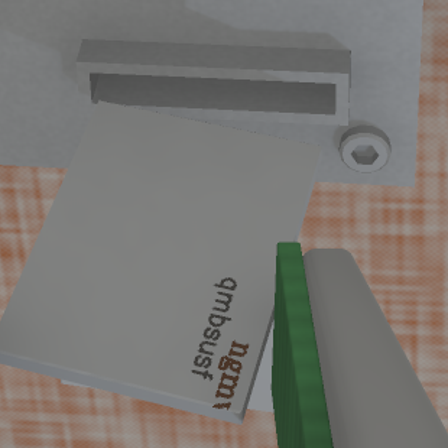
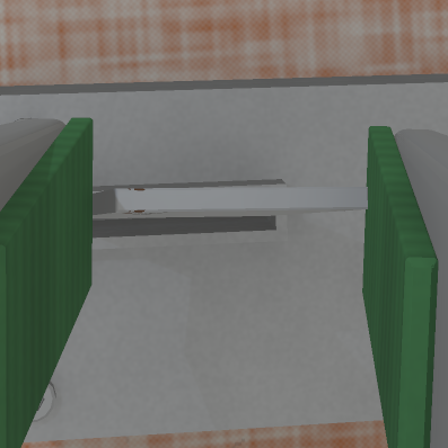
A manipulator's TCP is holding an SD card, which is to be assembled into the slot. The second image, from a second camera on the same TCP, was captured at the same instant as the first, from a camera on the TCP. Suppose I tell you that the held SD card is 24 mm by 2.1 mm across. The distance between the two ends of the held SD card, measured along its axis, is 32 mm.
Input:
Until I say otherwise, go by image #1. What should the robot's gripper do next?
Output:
Tilt the SD card's rear end 9 degrees right and 11 degrees closer to the camera, pivoting on its leading end. Roll it 2 degrees counterclockwise, as seen from its rear end. Move the SD card 1.6 mm closer to the camera. Then guide it straight in.
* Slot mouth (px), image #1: (211, 93)
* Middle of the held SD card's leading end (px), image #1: (209, 128)
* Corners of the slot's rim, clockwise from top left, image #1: (89, 72), (336, 83), (335, 115), (91, 103)
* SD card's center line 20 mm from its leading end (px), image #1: (151, 281)
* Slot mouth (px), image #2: (166, 217)
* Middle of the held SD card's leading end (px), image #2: (167, 208)
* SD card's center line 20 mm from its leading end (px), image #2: (212, 203)
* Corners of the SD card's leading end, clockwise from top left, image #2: (61, 200), (267, 197), (267, 216), (61, 219)
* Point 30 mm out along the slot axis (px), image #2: (181, 268)
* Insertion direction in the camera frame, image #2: [-0.12, 0.00, 0.99]
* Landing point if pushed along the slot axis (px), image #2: (165, 203)
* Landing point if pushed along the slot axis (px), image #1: (212, 106)
